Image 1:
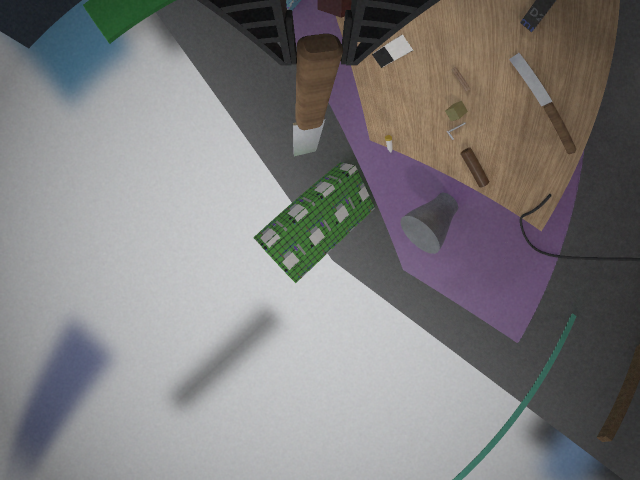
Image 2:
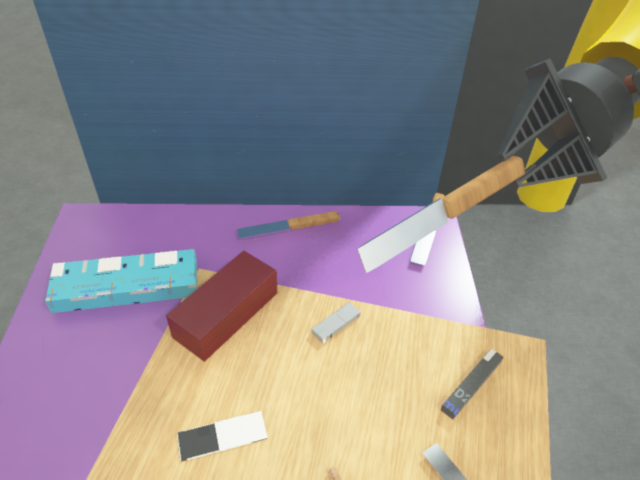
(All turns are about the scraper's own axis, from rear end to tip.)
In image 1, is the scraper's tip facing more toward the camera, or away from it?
away

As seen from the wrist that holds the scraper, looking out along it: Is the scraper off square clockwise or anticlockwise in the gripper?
anticlockwise

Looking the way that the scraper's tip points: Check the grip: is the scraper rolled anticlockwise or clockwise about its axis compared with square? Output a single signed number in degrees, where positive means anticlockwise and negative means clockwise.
15

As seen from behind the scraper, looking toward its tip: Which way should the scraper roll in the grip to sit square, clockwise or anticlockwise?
clockwise
